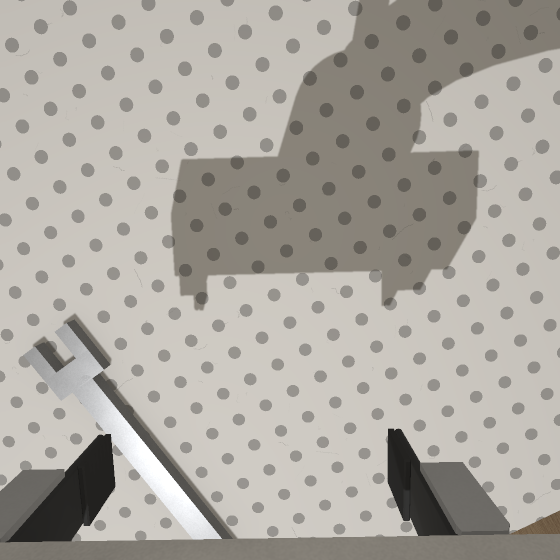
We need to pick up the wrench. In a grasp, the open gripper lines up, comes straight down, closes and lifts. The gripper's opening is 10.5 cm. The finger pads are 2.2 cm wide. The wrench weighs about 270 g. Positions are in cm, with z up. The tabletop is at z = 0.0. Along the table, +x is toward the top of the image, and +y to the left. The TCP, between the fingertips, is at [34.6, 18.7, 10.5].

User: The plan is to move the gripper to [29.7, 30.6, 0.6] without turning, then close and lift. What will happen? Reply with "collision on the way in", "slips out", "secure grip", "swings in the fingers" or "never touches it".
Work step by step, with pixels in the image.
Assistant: Open fingertips: [2, 438] and [161, 435]
Their height above the table: 0.6 cm
Way in: clear.
The fingers overlap it by 0.3 cm from their tips.
Width at the pads: 2.9 cm
Once gripped, the pads press on it head-on.
Weight: about 270 g
Center of mass: [134, 442], 0.6 cm horizontally from the middle of where it's gripped
The pads can hold that.
Answer: secure grip

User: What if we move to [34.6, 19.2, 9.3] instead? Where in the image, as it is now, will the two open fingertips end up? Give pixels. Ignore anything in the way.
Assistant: [114, 442] and [366, 437]

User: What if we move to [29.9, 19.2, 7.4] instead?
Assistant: [135, 512] and [354, 509]

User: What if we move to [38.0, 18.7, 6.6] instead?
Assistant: [146, 343] and [367, 338]

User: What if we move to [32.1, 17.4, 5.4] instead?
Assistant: [182, 445] and [383, 441]

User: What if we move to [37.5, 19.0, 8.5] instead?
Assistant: [122, 368] and [368, 362]

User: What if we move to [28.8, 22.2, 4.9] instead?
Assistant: [100, 496] and [291, 493]

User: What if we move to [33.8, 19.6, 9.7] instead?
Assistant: [100, 464] and [357, 460]
